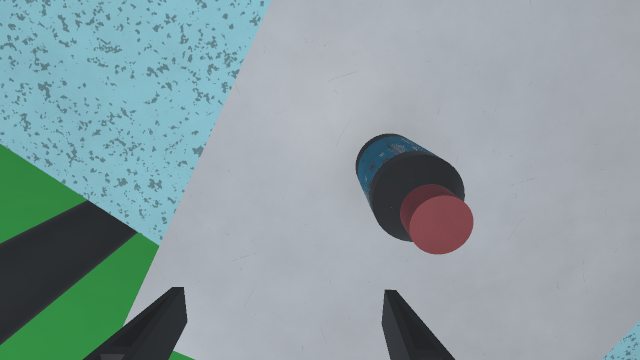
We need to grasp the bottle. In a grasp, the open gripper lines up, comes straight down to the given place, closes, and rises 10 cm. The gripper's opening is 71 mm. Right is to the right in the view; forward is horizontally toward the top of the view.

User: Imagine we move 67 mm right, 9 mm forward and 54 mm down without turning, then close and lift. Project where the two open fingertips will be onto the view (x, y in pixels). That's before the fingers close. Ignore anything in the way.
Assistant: (355, 219) and (492, 222)

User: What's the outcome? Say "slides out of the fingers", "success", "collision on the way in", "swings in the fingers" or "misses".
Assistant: success

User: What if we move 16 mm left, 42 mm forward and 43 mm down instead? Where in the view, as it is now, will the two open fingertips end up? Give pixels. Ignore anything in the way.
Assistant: (175, 164) and (333, 167)

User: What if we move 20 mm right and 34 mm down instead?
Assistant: (258, 256) and (412, 258)
